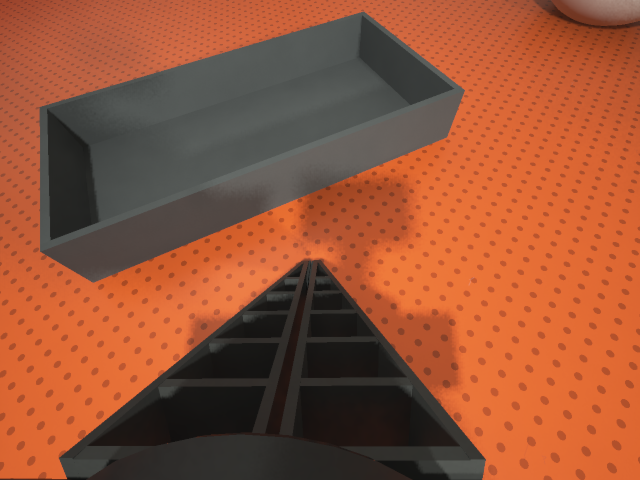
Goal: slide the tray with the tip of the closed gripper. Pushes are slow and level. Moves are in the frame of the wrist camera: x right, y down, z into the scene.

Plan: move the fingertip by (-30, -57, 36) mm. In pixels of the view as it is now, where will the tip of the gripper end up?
(263, 166)

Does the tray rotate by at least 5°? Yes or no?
No

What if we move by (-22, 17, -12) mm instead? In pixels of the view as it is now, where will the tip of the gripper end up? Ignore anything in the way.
(260, 310)

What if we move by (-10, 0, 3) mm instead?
(291, 268)

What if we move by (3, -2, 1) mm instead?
(317, 263)
